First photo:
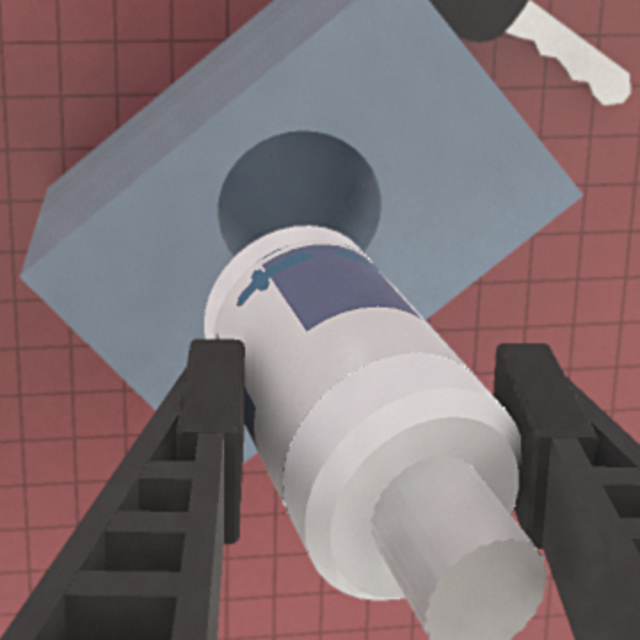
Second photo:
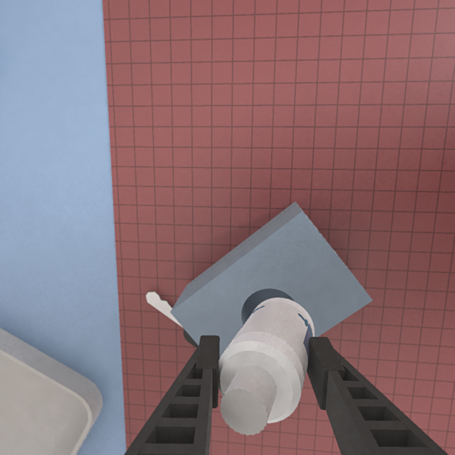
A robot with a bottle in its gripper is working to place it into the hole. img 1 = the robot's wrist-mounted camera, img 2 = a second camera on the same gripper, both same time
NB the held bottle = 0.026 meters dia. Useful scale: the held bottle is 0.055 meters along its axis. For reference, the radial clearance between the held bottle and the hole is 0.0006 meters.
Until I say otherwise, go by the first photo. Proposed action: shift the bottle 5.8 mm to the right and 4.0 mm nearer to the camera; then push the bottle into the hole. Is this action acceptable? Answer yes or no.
No. Swing the bottle's back end 12° to the left and 6° nearer to the camera, pivoting on its leading end. Then make that move, and slide it straight in.
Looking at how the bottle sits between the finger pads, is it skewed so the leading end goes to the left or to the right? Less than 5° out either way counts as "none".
Left
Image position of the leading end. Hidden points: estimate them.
[287, 303]
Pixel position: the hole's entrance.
[300, 209]
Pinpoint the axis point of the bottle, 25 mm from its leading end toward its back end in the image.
[357, 406]
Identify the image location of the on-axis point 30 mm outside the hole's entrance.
[329, 297]
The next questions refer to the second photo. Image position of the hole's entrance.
[270, 315]
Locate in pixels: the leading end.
[282, 326]
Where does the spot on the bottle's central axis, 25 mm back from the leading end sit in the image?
[268, 356]
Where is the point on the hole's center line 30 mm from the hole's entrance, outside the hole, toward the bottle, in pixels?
[270, 349]
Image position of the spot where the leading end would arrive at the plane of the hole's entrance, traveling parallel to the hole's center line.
[280, 305]
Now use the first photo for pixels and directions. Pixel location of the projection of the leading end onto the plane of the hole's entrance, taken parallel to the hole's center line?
[272, 240]
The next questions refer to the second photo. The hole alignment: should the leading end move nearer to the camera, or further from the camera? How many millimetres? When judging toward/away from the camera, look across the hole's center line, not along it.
4.9 mm further
